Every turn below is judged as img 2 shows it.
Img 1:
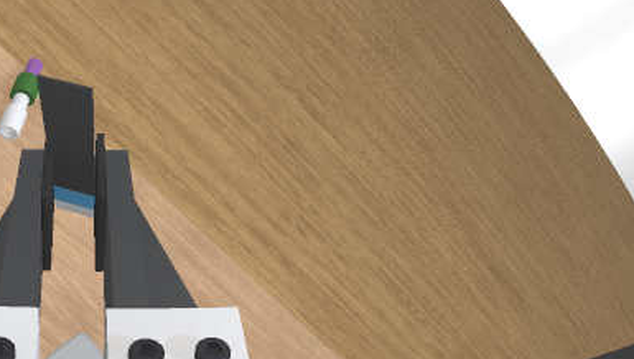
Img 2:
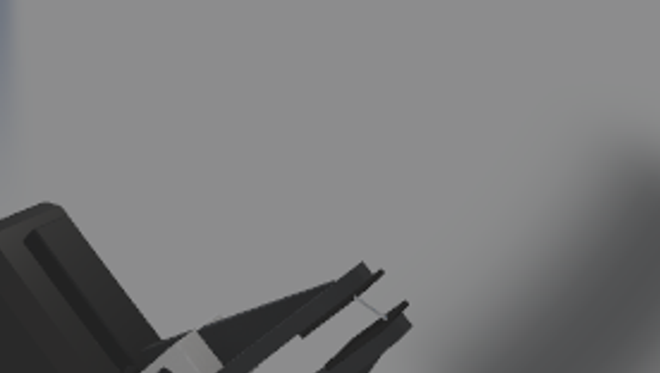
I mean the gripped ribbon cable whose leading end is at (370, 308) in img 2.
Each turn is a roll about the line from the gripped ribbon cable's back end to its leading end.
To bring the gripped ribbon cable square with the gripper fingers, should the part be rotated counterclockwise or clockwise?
clockwise

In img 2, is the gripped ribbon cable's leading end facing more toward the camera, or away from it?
toward
